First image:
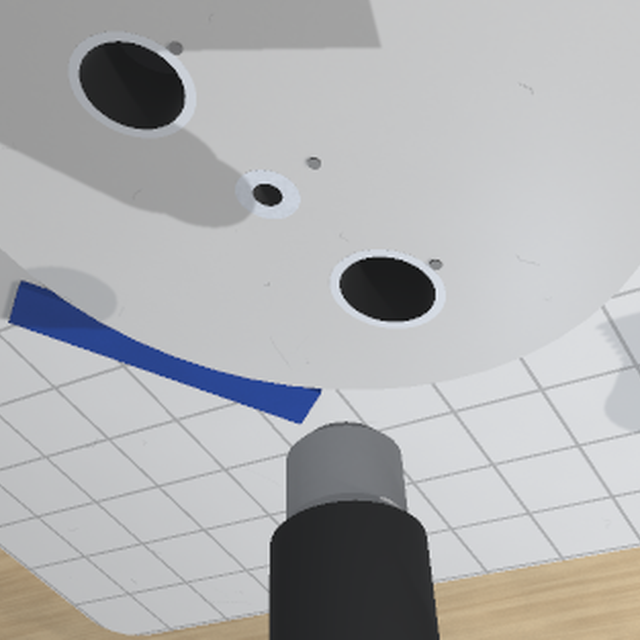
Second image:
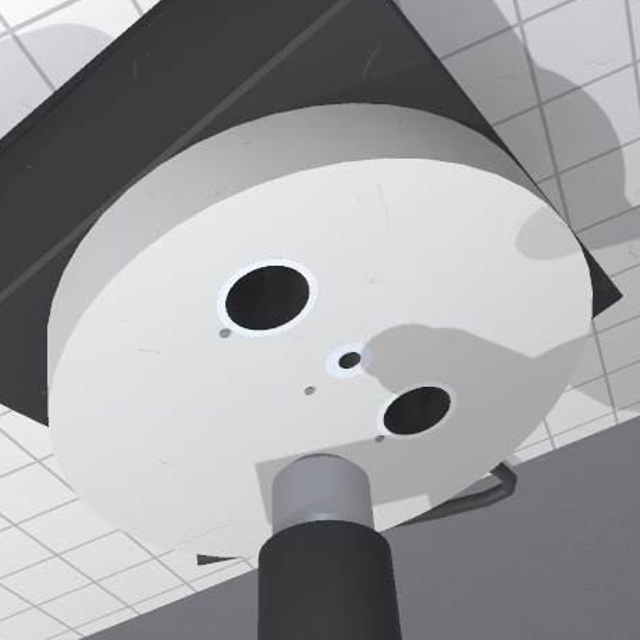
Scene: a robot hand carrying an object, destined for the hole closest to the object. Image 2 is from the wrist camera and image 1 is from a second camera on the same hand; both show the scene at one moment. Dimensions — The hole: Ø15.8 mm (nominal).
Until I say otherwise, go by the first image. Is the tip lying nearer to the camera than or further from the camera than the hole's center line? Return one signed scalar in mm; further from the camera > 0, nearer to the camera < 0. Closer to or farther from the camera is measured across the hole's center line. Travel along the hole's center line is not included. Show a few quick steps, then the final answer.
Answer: The first image: tip at [343, 446], hole at [387, 290]
The second image: tip at [320, 473], hole at [268, 298]
Let g be the gap along the axis, d the offset away from the first image's camera, and s the offset to the right in the first image
s ≈ -2.2 mm
In the first image it looks 21.2 mm out along the axis: 0.76 g + 0.65 d + 0.01 s = 21.2
In the second image it looks 28.5 mm out along the axis: 0.7 g - 0.65 d - 0.3 s = 28.5
Solving: g = 33.6 mm, d = -6.6 mm
Answer: -6.6
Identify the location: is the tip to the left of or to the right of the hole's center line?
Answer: Left
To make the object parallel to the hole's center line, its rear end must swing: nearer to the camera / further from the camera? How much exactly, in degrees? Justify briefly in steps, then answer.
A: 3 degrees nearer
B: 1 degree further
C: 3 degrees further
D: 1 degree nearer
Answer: If it were straight, the object would be seen about 58° from end-on
It's seen about 55° from end-on
Its rear end leans 58 - 55 = 3° nearer to the camera, so its tip points further from the camera
Answer: C
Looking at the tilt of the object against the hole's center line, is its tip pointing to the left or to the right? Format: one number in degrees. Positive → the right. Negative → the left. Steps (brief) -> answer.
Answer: Tip at [343, 446]
20 mm back along its center line: [351, 593]
If it were straight, that would be at [314, 594]
The difference has a component of 35.7 px to the right
At about 8.59 px/mm, that's 35.7 / 8.59 = 4.2 mm
Its rear end leans asin(4.2 / 20) = 12° that way, so its tip points to the left
Answer: -12
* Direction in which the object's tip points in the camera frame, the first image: [-0.04, -0.62, 0.78]
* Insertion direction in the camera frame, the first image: [0.17, -0.64, 0.74]
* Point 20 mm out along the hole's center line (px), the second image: [294, 379]
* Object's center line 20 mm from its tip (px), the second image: [327, 597]
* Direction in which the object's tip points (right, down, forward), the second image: [-0.04, -0.62, 0.78]
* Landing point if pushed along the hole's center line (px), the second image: [272, 325]
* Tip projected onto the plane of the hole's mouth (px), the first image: [378, 259]
